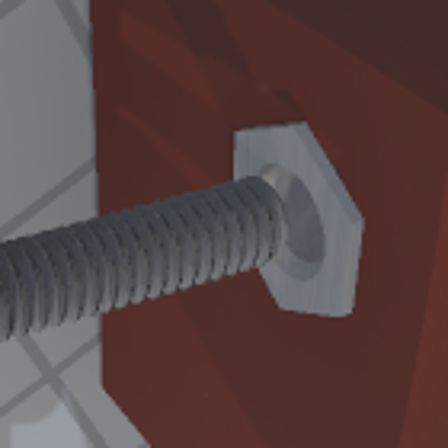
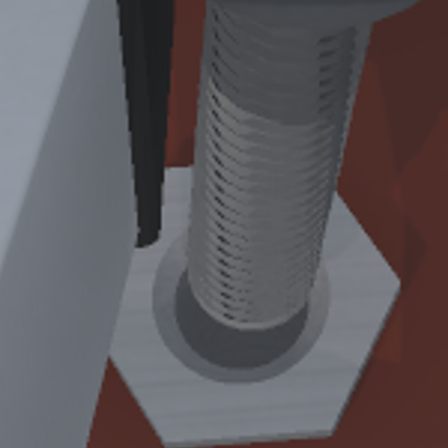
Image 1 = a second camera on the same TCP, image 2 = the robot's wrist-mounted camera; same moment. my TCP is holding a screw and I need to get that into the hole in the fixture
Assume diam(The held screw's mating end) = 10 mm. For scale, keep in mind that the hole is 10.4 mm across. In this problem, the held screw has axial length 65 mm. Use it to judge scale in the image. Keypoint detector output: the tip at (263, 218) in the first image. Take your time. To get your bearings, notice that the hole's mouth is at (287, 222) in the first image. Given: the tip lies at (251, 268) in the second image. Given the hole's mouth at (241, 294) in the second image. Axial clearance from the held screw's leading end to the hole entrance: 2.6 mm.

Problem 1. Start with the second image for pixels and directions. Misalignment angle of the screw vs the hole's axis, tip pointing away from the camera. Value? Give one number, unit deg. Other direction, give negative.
0

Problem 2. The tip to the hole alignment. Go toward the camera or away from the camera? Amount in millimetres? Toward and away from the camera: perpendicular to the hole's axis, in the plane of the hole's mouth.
toward, 0.9 mm

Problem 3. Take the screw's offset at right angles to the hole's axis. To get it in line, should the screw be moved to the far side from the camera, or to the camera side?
To the camera side, 0.9 mm.

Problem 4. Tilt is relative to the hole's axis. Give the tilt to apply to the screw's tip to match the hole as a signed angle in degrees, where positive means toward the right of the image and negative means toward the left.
+5°

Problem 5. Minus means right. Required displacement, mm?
0.9 mm
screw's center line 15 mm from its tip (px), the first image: (148, 251)
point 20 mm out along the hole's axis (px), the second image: (230, 192)
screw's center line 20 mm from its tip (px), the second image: (267, 160)
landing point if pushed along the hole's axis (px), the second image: (252, 280)
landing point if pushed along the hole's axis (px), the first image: (282, 211)

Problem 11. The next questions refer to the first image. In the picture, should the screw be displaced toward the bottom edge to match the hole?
Yes

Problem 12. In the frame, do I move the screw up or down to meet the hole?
down
